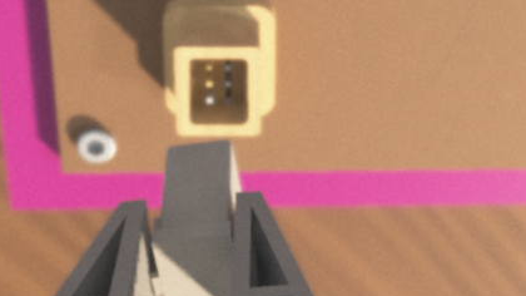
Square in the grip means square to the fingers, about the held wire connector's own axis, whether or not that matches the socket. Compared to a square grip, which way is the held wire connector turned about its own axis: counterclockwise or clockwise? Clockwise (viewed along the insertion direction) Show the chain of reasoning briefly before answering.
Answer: Across its leading end, its midline runs from [173, 179] to [237, 171]
Square in the fingers, that would run from [172, 178] to [237, 173]
So it's rolled about 4° counterclockwise
=> counterclockwise

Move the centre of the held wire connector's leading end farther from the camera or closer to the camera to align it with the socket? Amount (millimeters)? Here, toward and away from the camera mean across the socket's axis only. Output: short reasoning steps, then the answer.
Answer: Leading end at [205, 175], socket at [218, 92]
Gap along the axis ≈ 23.8 mm
Pushed straight in, it lands at [211, 75]
Its miss has a component of 16.5 px closer to the camera
Scale that way ≈ 6.52 px/mm
Offset = 16.5 / 6.52 = 2.5 mm
=> 2.5 mm farther

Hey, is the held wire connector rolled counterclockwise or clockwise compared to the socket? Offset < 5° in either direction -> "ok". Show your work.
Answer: Across its leading end, its midline runs from [173, 179] to [237, 171]
Matched to the socket, that would run from [172, 176] to [237, 175]
So it's rolled about 8° counterclockwise
=> counterclockwise

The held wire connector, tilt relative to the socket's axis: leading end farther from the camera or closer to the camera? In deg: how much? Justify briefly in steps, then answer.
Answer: If it were straight, the held wire connector would be seen about 34° from end-on
It's seen about 36° from end-on
Its rear end leans 36 - 34 = 2° farther from the camera, so its leading end points closer to the camera
=> 2° closer

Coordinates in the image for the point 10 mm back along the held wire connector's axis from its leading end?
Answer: [202, 230]

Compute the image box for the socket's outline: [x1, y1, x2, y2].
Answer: [186, 58, 248, 125]

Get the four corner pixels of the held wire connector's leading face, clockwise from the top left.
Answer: [165, 145], [231, 137], [243, 204], [180, 212]

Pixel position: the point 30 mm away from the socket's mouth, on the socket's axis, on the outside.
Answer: [211, 225]

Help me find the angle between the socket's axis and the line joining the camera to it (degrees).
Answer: 30

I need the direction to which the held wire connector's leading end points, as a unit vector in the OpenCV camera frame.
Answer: [-0.08, -0.51, 0.86]

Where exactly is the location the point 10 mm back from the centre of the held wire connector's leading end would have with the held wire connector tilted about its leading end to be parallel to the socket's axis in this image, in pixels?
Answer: [202, 227]
